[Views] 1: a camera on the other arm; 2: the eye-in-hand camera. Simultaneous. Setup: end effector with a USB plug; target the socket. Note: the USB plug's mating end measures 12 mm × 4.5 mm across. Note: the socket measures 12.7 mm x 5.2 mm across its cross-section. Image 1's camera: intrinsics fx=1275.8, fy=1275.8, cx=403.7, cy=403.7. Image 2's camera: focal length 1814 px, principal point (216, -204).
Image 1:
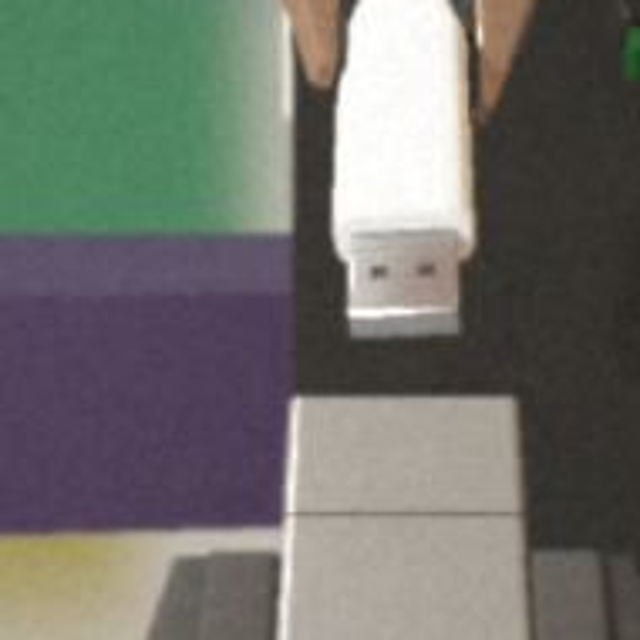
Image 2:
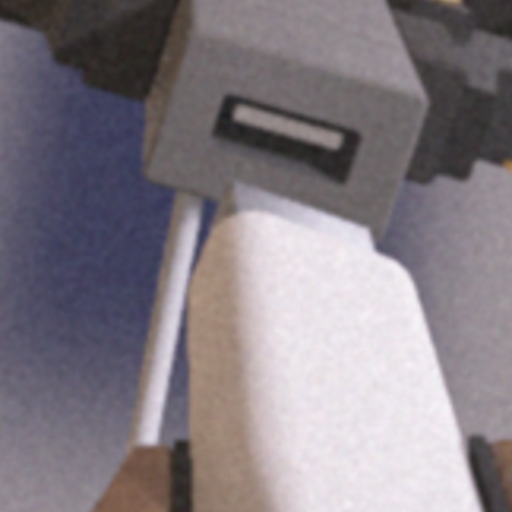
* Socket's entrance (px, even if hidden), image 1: (404, 435)
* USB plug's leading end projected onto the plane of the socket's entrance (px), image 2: (278, 159)
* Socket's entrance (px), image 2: (285, 139)
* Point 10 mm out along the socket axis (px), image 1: (404, 355)
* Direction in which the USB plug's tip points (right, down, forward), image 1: [0.00, 0.83, -0.56]

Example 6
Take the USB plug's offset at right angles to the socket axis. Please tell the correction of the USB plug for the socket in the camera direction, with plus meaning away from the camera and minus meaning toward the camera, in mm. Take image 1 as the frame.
-1.9 mm

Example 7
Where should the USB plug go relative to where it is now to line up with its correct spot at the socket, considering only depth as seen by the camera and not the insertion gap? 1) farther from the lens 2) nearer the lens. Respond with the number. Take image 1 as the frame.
2

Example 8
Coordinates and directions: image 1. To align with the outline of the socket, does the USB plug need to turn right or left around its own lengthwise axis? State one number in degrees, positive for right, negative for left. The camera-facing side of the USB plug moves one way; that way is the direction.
4
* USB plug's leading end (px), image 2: (290, 229)

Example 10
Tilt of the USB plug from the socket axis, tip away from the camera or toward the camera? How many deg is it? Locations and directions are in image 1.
0°
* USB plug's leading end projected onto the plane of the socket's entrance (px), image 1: (404, 444)
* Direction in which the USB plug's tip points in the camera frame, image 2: [-0.02, -0.16, 0.99]
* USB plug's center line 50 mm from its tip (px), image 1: (404, 22)
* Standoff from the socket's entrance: 15.6 mm

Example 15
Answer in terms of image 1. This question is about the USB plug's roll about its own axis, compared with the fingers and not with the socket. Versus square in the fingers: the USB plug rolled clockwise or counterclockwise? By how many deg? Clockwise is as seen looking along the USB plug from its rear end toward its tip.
Clockwise, 22°
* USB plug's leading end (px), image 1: (404, 324)
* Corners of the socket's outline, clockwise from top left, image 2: (225, 91), (363, 132), (345, 186), (207, 146)
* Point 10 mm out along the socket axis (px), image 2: (293, 181)
